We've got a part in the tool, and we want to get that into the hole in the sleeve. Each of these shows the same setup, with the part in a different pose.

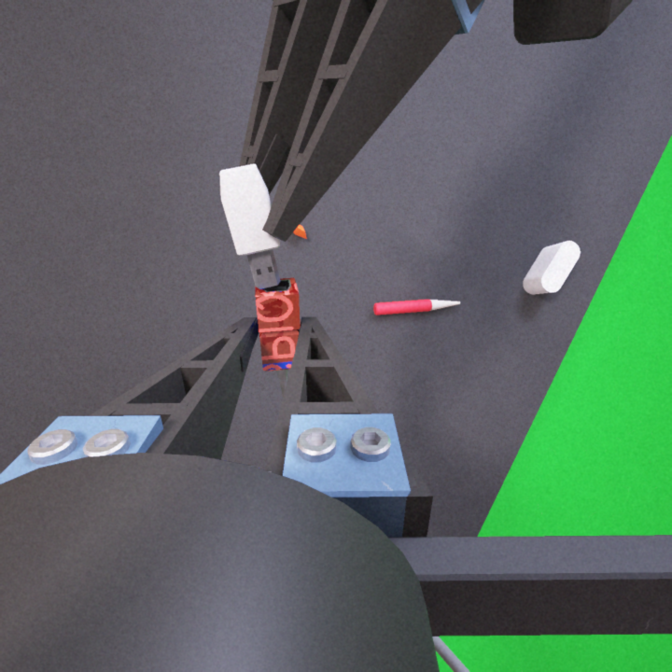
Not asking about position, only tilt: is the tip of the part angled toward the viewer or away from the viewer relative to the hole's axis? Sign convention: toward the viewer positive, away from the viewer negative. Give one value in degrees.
2

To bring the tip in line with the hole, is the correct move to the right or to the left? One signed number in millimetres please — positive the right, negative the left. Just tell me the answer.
2.5

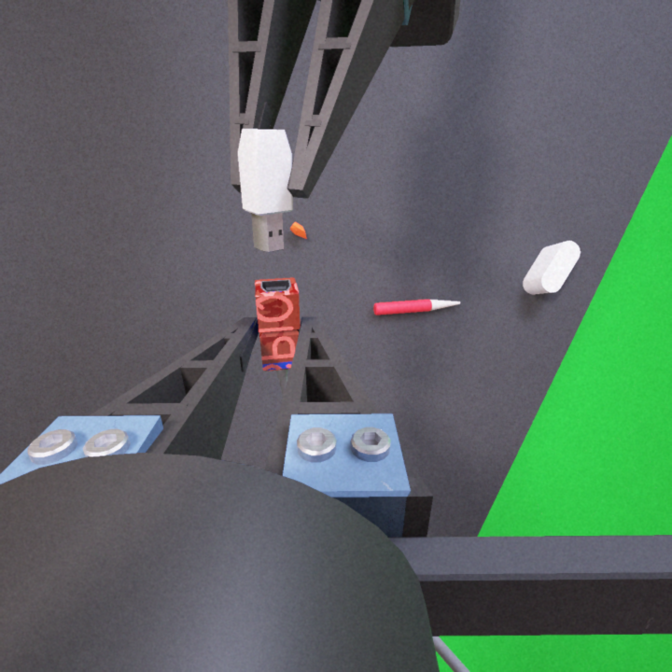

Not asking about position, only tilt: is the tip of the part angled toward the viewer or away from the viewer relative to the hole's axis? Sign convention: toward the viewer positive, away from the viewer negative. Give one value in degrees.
2

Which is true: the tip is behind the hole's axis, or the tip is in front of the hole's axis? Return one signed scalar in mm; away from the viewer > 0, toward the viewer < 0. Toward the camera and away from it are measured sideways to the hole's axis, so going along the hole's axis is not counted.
9.2

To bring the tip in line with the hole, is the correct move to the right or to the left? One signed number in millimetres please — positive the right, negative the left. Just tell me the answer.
0.9

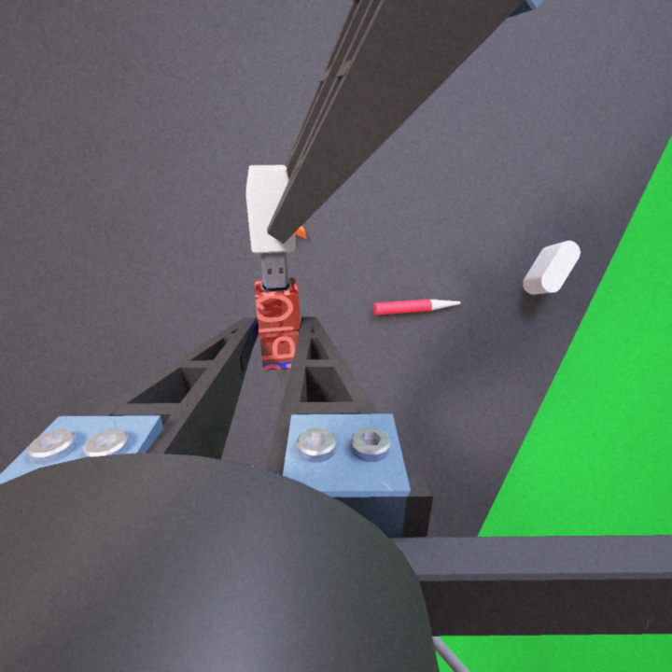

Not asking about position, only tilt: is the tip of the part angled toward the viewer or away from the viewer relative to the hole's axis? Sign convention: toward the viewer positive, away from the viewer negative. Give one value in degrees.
0

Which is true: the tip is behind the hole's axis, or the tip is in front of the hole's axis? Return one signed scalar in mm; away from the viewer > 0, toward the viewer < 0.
0.0

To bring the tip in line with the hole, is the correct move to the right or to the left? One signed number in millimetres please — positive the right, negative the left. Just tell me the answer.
0.0
